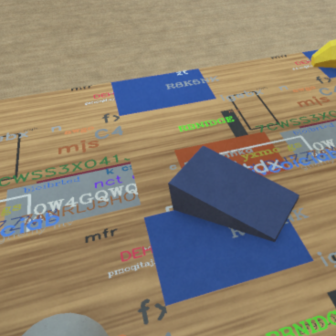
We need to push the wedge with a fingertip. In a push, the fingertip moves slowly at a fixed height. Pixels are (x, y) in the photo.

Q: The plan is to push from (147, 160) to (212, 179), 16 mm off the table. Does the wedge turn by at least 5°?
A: No
